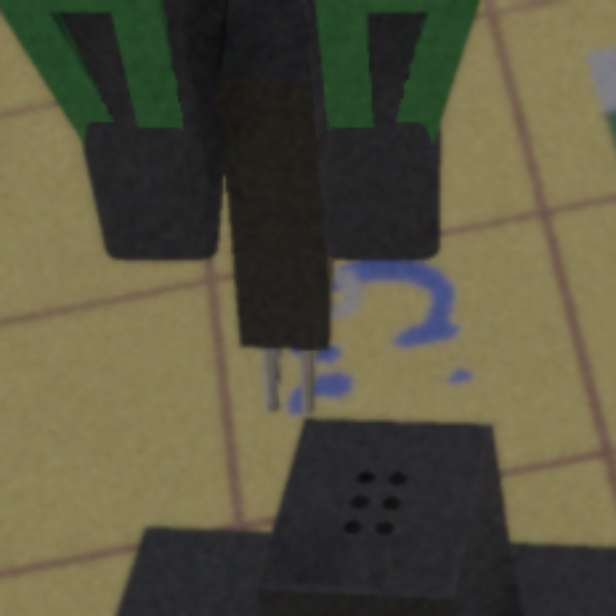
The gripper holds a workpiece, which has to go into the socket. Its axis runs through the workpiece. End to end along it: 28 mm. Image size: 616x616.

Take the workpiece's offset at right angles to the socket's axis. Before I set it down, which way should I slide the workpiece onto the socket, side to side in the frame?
Right

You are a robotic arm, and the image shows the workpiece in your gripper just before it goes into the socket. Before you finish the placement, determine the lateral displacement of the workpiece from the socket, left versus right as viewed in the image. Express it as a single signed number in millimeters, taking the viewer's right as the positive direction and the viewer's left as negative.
-3.8 mm

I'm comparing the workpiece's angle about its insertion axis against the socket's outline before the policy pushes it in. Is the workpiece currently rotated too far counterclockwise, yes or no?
Yes.

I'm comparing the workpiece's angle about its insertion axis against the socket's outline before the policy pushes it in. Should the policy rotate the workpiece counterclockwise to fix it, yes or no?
No.

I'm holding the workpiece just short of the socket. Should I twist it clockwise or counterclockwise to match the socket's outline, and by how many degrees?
Clockwise, 9 degrees.

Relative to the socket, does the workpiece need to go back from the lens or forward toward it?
Forward toward the lens, 1.0 mm.

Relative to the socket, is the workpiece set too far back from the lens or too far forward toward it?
Too far back from the lens, 1.0 mm.

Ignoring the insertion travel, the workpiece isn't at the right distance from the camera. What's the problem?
It's too far from the camera.

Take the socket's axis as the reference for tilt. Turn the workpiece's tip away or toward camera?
toward

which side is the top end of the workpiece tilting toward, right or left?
right
